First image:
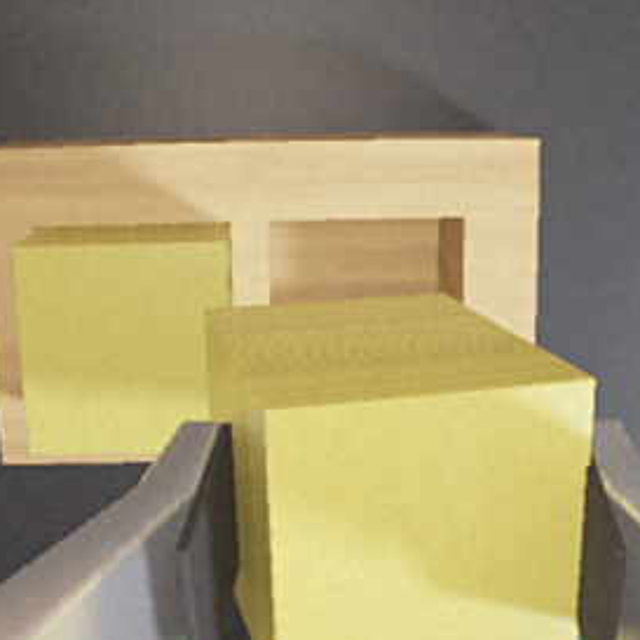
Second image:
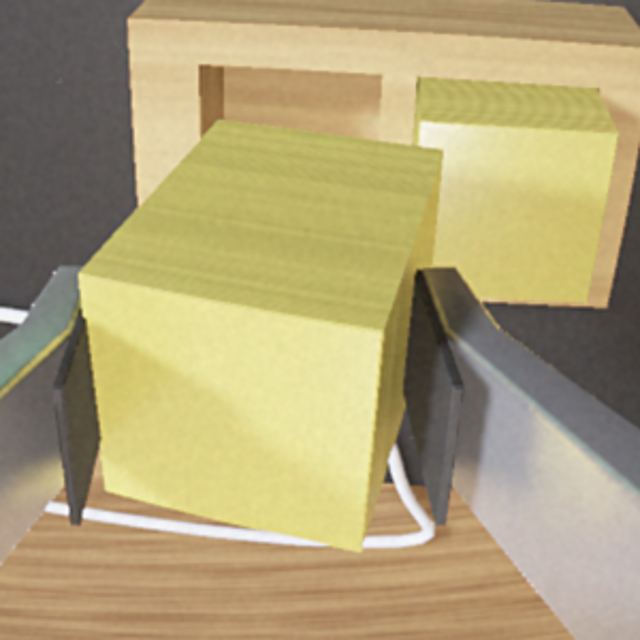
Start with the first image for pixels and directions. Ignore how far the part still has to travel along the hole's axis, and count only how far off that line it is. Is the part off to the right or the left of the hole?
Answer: It's off to the left.
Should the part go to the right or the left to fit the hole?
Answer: It should go to the right.
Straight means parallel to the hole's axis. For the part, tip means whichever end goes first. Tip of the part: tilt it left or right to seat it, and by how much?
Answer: Right by 9°
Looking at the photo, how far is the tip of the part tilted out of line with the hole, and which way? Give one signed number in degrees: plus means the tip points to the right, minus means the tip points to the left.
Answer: -9°
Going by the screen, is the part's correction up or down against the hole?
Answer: The correction is up on the screen.
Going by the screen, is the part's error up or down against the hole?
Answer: The error is down on the screen.
